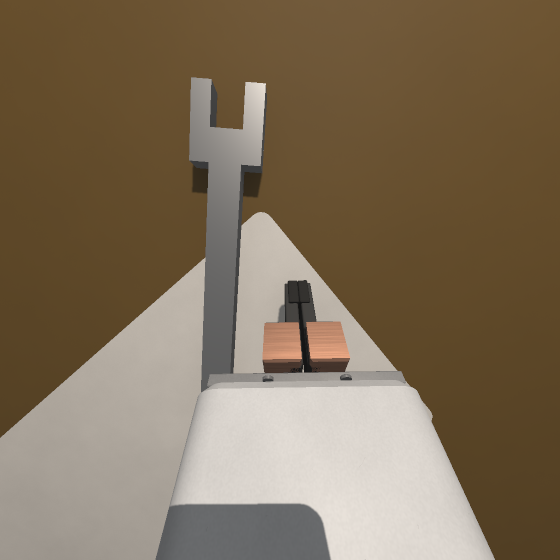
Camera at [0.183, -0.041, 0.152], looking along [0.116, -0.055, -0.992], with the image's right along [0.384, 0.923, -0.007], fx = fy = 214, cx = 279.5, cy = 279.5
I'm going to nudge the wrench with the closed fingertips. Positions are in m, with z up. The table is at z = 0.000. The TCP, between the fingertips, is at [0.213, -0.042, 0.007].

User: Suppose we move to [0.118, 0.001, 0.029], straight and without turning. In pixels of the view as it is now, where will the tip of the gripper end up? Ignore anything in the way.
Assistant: [307, 105]

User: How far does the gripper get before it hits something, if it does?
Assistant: All the way
